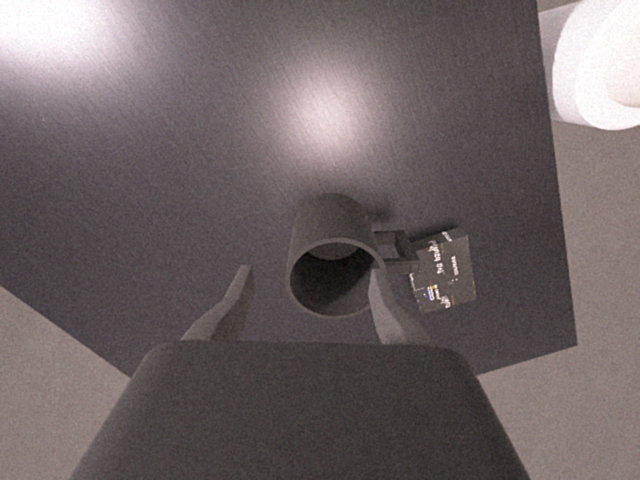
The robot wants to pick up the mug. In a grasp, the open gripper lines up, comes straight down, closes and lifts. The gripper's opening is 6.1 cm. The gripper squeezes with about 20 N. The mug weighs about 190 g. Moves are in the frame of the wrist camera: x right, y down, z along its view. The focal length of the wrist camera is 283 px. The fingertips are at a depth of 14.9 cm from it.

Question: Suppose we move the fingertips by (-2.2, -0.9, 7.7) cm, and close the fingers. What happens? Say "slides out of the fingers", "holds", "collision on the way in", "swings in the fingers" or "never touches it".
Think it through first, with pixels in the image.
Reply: Open fingertips: (248, 254) and (325, 256)
Their height above the table: 5.5 cm
Way in: clear.
The fingers overlap it by 2.8 cm from their tips.
Width at the pads: 0.4 cm
Once gripped, the pads press on it about 10° from head-on.
Weight: about 190 g
Center of mass: (340, 247), 4.1 cm horizontally from the middle of where it's gripped
The pads can hold that.
Answer: holds
